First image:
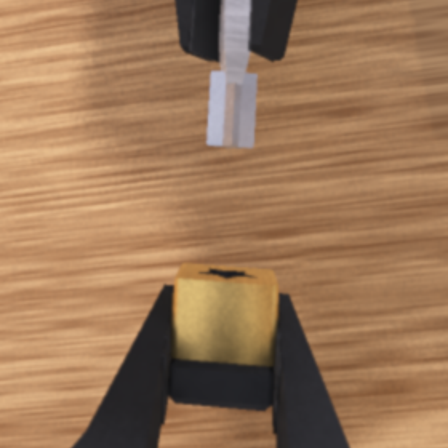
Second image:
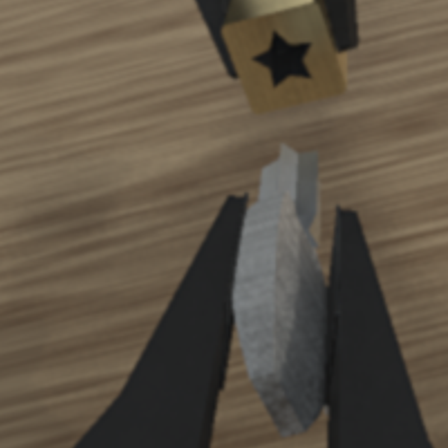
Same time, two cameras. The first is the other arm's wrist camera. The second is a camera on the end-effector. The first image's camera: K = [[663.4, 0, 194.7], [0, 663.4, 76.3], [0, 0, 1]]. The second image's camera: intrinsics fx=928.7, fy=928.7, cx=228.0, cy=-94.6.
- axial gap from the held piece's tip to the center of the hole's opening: 27.0 mm
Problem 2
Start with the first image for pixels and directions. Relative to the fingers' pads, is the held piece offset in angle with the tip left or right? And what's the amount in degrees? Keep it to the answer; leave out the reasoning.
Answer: right, 1°
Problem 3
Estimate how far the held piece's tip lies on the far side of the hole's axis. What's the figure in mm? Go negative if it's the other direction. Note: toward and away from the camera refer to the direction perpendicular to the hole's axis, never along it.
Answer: 7.7
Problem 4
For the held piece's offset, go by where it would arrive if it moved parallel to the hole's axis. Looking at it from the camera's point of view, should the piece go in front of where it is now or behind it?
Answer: front
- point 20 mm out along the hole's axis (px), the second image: (277, 111)
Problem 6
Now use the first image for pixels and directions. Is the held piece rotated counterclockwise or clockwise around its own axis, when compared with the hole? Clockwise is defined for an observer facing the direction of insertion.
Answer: counterclockwise
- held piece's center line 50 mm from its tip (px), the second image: (278, 402)
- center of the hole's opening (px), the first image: (227, 273)
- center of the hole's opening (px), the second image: (284, 59)
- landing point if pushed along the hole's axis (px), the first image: (222, 267)
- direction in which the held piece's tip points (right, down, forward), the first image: [-0.06, 0.98, -0.16]
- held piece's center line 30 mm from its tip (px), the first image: (236, 20)
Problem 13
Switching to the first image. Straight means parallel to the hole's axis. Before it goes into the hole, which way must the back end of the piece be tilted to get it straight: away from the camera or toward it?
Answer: The back end must be tilted 2° toward the camera.
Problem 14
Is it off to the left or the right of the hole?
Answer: left
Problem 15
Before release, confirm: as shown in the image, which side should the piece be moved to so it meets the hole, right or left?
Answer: Right
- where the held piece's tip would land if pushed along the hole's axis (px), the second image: (300, 90)
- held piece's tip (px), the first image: (229, 147)
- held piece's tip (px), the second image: (293, 166)
